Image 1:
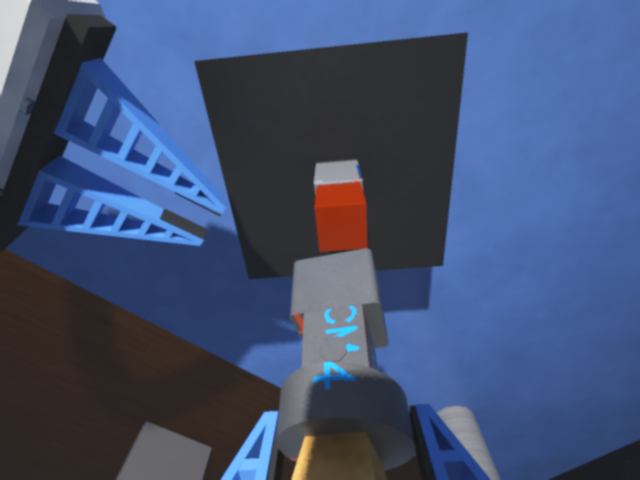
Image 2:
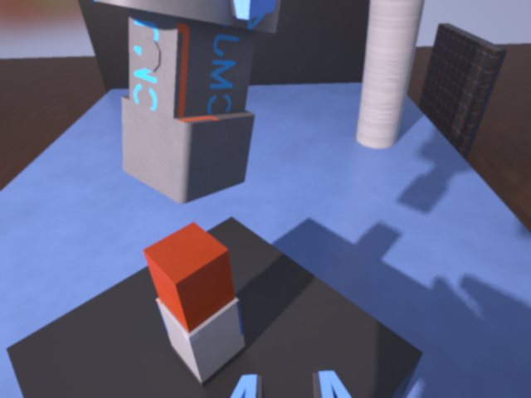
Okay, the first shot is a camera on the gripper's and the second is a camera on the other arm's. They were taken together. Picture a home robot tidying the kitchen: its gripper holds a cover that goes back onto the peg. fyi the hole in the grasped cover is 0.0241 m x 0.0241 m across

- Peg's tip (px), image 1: (341, 228)
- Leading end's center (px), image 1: (339, 278)
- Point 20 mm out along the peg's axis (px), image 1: (343, 252)
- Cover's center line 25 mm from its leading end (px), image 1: (342, 340)
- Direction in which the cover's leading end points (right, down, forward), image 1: [-0.01, -0.70, 0.71]
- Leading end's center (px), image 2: (186, 176)
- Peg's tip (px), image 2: (185, 249)
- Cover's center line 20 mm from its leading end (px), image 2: (190, 112)
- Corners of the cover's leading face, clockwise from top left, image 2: (120, 169), (189, 154), (247, 181), (181, 205)
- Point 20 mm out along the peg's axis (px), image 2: (175, 206)
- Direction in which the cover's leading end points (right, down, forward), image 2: [-0.17, 0.88, 0.44]
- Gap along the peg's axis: 31 mm
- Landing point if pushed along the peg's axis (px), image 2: (200, 246)
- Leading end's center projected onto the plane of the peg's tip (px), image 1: (337, 238)
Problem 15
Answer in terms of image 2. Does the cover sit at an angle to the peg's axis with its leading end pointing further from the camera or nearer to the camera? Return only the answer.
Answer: Nearer
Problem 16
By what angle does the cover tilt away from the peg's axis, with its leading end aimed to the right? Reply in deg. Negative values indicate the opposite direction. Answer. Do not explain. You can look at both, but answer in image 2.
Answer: -14
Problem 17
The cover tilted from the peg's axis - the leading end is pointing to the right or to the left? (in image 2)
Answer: Left
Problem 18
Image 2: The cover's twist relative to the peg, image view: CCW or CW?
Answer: CCW
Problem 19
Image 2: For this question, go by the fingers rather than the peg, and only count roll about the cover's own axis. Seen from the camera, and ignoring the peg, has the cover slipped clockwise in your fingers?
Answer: No
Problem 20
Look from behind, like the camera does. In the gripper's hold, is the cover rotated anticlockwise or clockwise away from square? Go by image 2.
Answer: It's rotated anticlockwise by 9 degrees.
